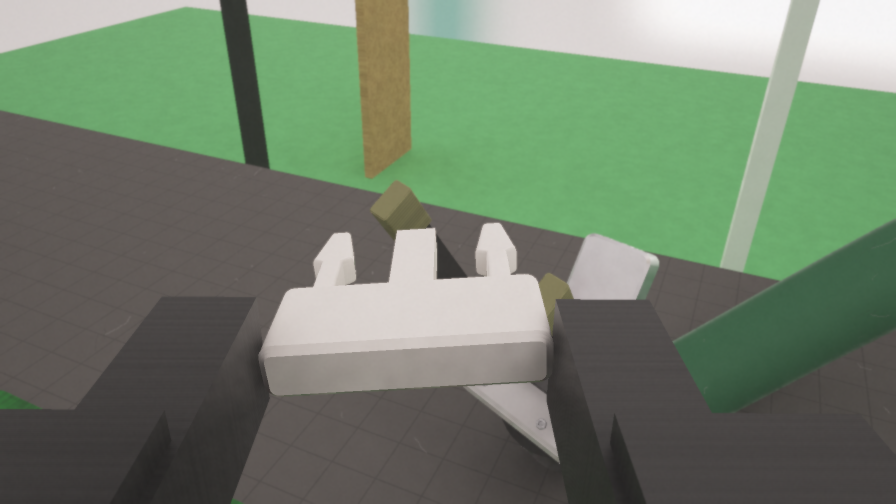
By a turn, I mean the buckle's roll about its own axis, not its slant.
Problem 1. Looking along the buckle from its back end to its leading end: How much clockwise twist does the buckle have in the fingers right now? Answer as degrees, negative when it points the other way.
-4.5
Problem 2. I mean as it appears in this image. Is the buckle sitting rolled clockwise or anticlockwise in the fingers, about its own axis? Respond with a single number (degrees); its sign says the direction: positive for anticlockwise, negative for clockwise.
4.5
